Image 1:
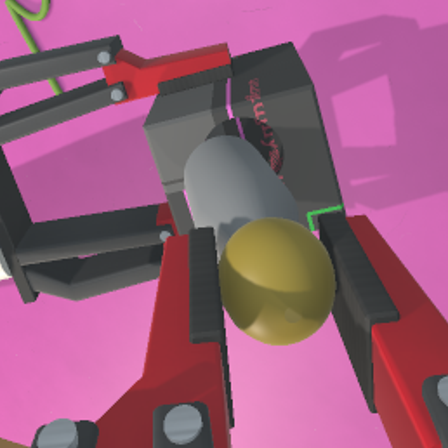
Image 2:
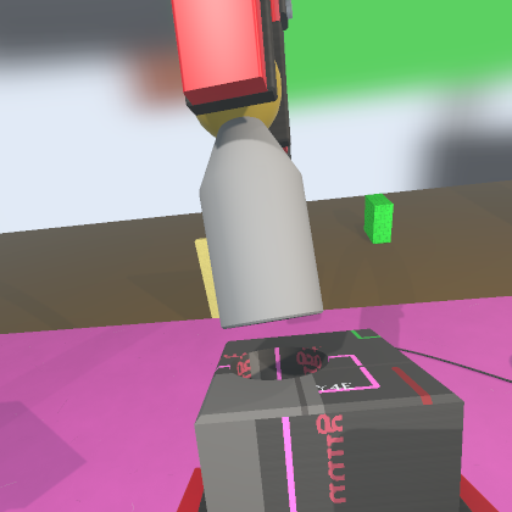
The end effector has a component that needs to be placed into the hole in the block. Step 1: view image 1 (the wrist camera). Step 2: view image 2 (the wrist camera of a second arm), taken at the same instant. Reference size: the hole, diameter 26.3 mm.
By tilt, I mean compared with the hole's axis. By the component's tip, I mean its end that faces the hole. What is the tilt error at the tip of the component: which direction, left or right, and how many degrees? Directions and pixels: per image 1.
Left, 11.0°

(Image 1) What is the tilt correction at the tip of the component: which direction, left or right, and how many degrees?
Right, 11.0°

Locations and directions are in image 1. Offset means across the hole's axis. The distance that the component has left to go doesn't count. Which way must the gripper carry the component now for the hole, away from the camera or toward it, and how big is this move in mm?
Toward the camera, 1 mm.

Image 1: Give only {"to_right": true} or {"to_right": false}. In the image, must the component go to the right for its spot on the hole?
{"to_right": true}

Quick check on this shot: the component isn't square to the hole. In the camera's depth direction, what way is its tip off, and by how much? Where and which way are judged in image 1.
Away from the camera, 7.4°

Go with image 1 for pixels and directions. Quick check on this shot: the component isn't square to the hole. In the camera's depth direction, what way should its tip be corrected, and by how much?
Toward the camera, 7.4°
